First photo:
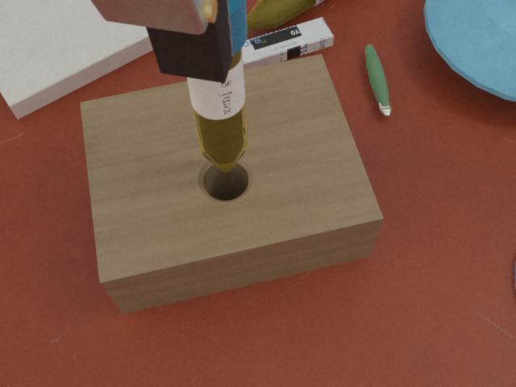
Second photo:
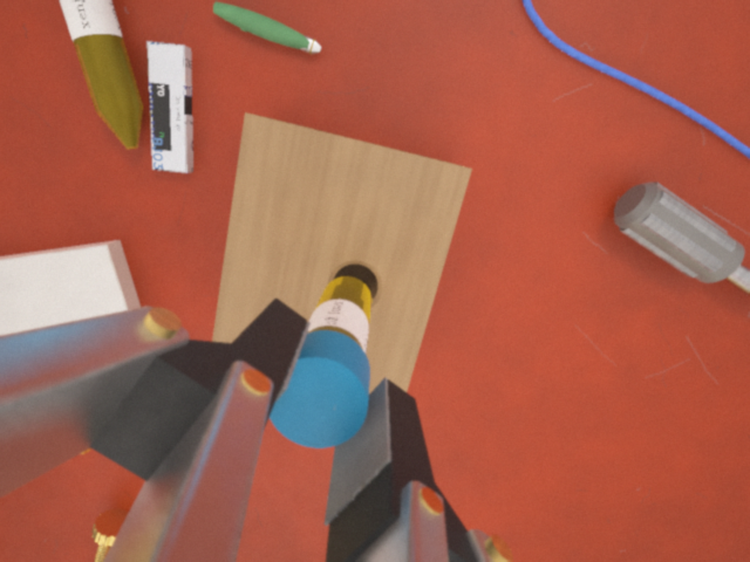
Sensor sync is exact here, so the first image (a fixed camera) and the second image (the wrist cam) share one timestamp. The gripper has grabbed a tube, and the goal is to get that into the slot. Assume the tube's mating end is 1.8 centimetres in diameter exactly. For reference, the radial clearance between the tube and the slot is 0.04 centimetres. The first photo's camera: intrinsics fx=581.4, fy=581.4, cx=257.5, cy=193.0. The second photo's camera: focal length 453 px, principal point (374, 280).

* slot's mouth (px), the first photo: (225, 178)
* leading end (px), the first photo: (226, 167)
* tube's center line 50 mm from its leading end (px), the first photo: (216, 83)
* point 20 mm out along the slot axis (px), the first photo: (221, 151)
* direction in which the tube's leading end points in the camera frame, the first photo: [0.02, 0.51, 0.86]
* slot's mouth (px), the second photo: (355, 287)
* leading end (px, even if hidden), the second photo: (350, 287)
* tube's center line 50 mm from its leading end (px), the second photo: (336, 337)
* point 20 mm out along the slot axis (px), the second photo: (352, 304)
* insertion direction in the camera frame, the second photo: [0.00, -0.29, 0.96]
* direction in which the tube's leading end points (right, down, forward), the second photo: [0.03, -0.27, 0.96]
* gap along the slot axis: 5.1 mm
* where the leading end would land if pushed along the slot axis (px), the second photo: (351, 283)
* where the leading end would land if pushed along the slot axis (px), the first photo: (227, 174)

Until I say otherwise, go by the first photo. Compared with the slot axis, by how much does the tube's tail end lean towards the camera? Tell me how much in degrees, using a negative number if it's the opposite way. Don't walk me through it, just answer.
-2

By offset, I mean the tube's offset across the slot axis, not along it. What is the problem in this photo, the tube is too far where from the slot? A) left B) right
B

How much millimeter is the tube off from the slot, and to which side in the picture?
0.9 mm to the right

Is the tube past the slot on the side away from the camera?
Yes

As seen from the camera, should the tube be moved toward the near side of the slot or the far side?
near
